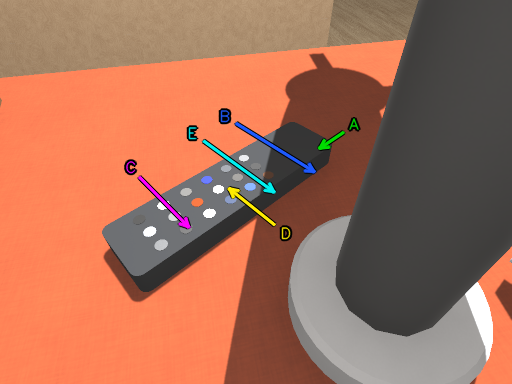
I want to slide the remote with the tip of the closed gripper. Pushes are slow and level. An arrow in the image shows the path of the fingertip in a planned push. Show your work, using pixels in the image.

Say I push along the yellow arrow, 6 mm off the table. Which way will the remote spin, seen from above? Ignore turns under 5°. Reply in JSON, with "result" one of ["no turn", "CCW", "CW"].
Center of mass: [233, 189]
Path: [274, 224] to [229, 188]
The line of the push goes through the center of mass.
That leaves almost no lever to turn it.
Answer: {"result": "no turn"}
